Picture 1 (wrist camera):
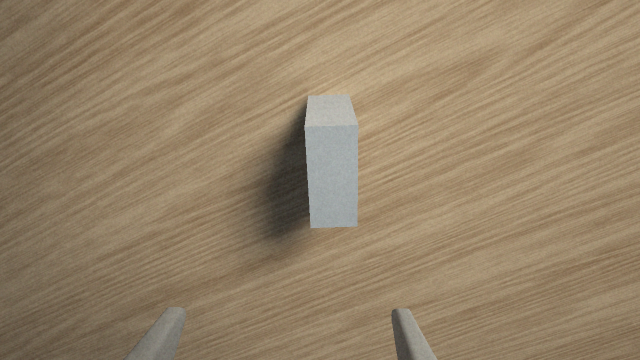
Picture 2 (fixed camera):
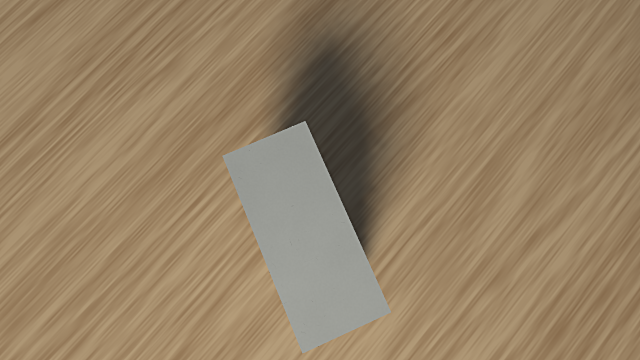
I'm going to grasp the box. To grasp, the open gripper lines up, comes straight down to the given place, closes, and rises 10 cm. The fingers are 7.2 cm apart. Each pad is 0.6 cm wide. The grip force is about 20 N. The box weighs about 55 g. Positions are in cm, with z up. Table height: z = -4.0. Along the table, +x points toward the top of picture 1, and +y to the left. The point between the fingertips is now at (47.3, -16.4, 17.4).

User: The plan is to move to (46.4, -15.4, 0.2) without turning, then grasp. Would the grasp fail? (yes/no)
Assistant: yes

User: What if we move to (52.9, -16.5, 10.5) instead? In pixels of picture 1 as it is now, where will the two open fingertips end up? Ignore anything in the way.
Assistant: (218, 103) and (377, 104)
